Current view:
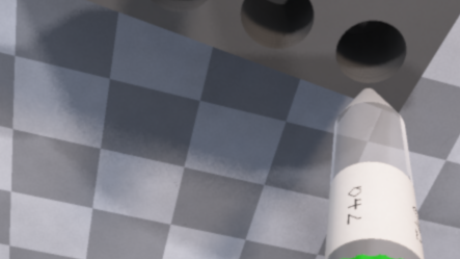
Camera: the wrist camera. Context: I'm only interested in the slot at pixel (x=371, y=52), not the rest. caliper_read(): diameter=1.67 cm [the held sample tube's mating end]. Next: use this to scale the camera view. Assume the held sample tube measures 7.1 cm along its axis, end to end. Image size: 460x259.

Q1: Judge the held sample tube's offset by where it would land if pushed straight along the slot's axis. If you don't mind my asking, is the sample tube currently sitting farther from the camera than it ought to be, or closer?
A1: farther
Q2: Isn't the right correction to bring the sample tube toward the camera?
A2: Yes
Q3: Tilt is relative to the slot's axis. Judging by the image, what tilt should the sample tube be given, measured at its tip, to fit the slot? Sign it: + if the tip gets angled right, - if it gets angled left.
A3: -6°
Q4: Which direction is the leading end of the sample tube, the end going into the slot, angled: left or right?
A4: right
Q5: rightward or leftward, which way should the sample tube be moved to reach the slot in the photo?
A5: rightward
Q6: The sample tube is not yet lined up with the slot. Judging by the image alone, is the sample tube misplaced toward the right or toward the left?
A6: Toward the left
